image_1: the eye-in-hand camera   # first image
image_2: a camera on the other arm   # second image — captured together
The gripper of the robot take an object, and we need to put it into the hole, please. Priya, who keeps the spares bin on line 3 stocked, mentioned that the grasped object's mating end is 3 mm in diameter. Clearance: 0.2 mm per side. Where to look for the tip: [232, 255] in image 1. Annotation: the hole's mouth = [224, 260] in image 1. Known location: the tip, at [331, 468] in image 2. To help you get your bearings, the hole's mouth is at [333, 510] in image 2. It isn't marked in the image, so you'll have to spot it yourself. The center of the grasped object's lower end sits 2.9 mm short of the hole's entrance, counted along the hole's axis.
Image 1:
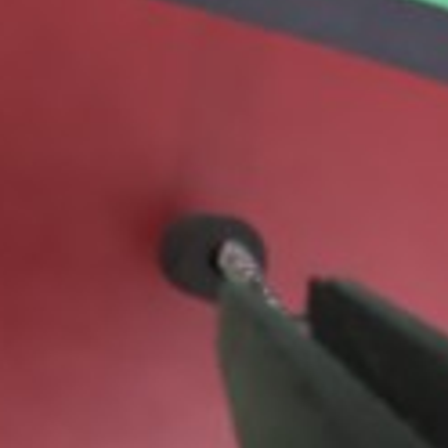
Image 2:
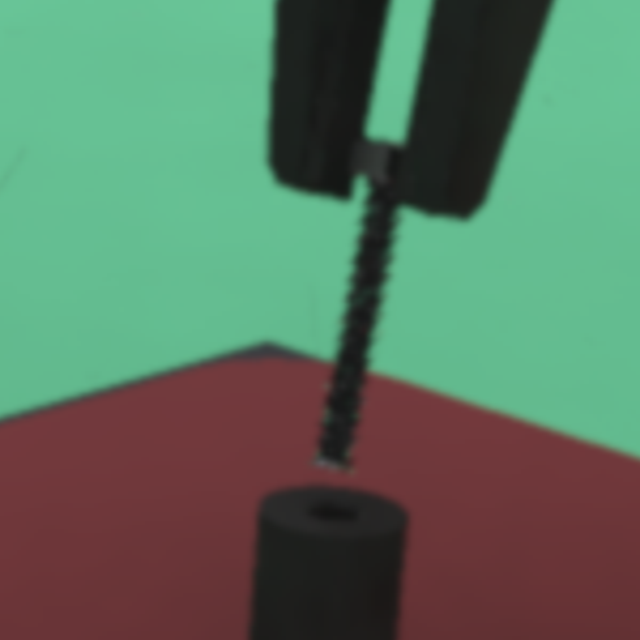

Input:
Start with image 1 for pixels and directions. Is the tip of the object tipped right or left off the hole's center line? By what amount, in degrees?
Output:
Left, 2.2 deg

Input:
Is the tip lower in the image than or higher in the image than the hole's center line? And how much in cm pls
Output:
Higher, 0.07 cm

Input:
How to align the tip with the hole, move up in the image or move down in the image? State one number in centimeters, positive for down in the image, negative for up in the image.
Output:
0.07

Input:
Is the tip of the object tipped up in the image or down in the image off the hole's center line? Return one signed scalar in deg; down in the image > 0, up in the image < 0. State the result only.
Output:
-20.3

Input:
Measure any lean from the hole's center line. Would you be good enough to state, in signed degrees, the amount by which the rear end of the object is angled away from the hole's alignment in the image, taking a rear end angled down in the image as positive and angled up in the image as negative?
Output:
+20.3°
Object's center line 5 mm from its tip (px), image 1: [245, 275]
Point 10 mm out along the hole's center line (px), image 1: [248, 266]
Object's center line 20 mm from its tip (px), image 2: [393, 148]
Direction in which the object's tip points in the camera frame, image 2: [-0.19, 0.98, 0.10]
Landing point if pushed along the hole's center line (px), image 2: [327, 513]
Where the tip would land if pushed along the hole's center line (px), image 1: [225, 254]

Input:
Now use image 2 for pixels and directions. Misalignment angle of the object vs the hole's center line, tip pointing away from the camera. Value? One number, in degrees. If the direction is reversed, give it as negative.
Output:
-19.5

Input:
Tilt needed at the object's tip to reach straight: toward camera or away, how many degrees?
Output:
Away, 19.5°
